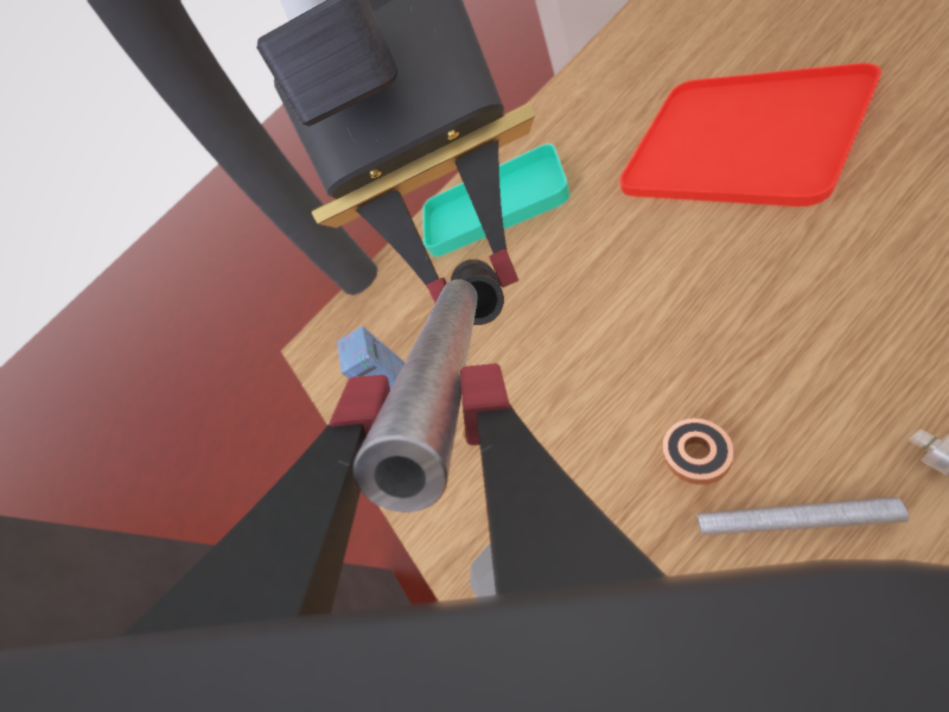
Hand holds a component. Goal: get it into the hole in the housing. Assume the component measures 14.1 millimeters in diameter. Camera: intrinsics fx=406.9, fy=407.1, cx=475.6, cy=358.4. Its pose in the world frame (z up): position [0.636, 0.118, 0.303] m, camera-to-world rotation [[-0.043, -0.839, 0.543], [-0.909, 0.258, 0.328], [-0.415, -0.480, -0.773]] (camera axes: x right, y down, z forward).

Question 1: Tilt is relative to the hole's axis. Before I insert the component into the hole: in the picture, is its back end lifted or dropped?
Dropped
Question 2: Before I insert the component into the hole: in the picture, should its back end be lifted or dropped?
Lifted
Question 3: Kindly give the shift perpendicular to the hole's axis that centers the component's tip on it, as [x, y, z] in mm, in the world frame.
[-1.2, -6.3, -4.7]
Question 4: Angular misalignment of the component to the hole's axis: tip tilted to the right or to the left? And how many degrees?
right, 5 degrees
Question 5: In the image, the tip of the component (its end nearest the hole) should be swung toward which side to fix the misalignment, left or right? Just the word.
left
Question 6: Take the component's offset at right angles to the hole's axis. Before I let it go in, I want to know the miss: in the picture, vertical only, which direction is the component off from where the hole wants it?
Up
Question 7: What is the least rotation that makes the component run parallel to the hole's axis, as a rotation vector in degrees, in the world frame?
[3, 2, 6]
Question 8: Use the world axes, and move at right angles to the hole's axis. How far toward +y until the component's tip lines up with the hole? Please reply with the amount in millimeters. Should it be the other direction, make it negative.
-6
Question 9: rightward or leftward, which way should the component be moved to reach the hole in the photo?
rightward
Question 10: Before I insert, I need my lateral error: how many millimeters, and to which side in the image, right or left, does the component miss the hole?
8 mm, left
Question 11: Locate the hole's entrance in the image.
(478, 300)
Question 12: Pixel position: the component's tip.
(459, 297)
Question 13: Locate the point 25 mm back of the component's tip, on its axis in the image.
(452, 316)
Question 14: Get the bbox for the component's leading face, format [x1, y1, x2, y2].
[441, 279, 477, 315]
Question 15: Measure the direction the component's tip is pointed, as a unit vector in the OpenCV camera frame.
[0.04, -0.39, 0.92]
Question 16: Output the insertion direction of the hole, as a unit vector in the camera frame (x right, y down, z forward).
[-0.05, -0.33, 0.94]
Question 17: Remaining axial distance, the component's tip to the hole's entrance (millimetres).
Unclear when looking along the axis: roughly 1 to 18 mm. A side view would help.
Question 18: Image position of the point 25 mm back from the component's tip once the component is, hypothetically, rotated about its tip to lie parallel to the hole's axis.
(460, 311)
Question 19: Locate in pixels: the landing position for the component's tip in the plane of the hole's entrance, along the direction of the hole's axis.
(459, 296)
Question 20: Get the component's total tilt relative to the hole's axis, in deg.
7 degrees
